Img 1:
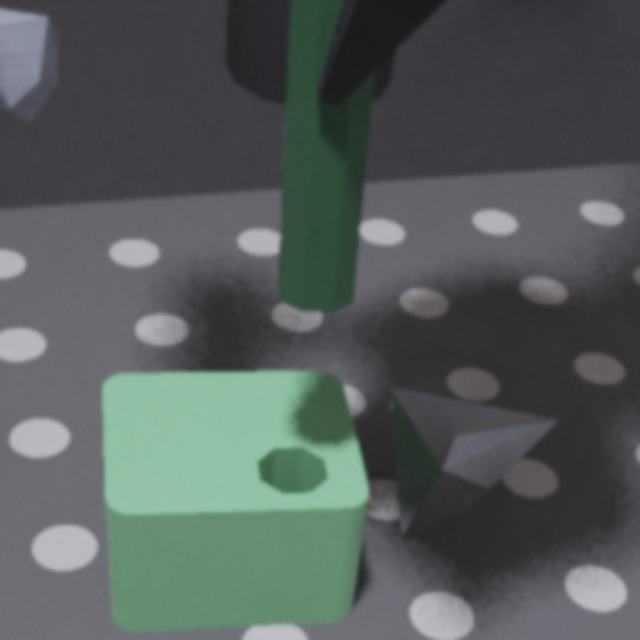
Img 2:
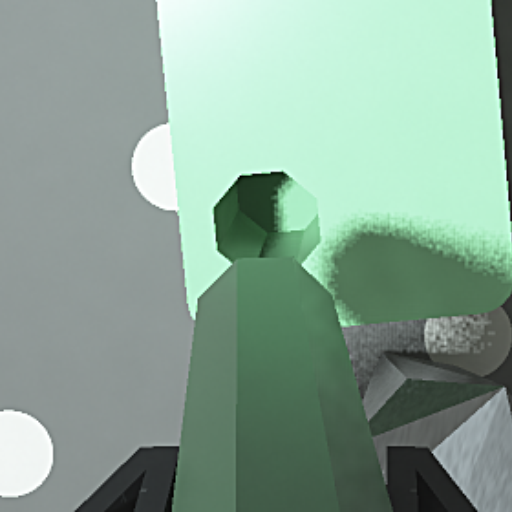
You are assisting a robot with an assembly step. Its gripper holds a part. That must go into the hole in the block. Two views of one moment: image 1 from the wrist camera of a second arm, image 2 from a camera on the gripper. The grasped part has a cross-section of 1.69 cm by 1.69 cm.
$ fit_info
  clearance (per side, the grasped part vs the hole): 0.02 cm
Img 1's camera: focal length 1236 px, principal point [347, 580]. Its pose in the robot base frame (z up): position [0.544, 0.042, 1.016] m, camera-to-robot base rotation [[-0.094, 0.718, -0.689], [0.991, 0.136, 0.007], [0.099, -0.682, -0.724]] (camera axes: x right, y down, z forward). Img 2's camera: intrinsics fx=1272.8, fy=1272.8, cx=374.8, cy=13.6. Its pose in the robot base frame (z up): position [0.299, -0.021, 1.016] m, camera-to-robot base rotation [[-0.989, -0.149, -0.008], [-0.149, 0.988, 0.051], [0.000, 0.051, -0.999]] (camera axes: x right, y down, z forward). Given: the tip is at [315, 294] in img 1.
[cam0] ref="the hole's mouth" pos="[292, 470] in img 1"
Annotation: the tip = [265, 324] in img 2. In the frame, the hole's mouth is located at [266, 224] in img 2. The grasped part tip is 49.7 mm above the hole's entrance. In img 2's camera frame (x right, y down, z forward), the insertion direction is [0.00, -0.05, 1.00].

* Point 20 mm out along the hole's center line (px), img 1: [298, 408]
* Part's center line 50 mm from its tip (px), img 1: [331, 66]
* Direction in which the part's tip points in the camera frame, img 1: [-0.08, 0.76, 0.65]
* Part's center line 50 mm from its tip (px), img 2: [277, 484]
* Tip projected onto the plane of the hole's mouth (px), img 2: [291, 235]
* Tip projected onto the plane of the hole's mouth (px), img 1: [299, 459]

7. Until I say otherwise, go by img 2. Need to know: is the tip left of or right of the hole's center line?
Right

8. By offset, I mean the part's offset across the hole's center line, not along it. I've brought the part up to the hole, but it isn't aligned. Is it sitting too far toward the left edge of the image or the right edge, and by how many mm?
The right edge, 4.0 mm

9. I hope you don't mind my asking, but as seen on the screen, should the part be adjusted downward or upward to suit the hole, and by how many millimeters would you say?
Upward, 1.8 mm

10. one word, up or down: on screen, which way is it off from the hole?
down

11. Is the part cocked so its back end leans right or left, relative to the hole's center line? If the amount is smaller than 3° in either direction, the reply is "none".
Right

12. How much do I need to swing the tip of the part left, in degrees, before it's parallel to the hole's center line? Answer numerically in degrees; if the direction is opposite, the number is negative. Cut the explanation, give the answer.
-6.1

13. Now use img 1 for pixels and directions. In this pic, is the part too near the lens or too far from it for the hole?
Too far

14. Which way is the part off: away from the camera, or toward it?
away
